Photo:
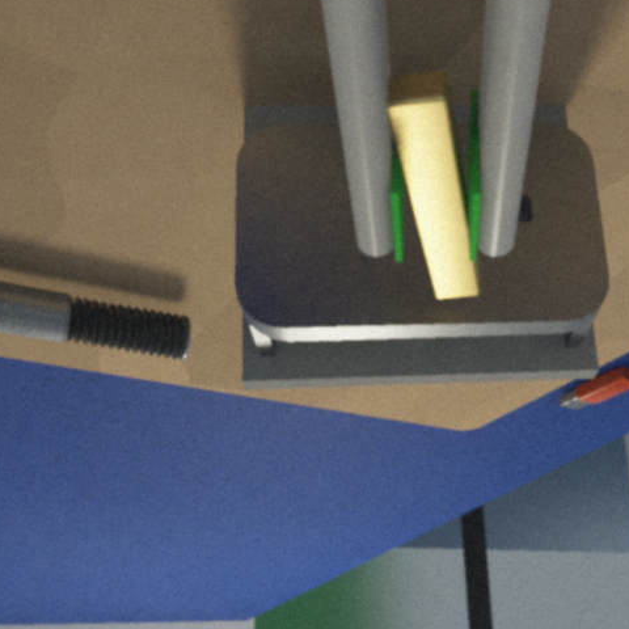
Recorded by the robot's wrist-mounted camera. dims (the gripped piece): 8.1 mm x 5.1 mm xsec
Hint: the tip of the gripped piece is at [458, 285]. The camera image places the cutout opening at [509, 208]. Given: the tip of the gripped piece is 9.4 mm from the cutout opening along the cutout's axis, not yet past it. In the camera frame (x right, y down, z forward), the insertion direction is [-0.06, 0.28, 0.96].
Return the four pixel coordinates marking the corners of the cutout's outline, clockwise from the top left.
[485, 195], [530, 195], [533, 222], [487, 222]
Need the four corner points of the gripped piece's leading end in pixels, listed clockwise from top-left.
[438, 277], [477, 274], [477, 294], [438, 297]
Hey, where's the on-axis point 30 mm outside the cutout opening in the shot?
[537, 100]
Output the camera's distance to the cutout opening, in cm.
16.7 cm
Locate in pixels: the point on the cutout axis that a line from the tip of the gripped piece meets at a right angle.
[516, 179]
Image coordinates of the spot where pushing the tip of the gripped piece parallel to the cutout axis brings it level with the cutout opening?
[453, 310]
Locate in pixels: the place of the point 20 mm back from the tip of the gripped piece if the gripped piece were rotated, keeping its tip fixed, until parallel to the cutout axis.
[469, 221]
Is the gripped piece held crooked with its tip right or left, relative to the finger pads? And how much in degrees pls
8° right
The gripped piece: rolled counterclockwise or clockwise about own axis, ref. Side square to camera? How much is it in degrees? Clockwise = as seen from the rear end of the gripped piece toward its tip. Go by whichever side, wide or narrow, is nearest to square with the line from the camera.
10° clockwise
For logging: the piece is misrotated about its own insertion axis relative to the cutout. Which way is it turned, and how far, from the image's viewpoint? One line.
clockwise 3 degrees
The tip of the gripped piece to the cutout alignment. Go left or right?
right
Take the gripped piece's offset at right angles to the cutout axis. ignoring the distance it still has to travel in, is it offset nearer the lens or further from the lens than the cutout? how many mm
nearer the lens, 24.8 mm
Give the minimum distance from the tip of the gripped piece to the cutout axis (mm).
25.6
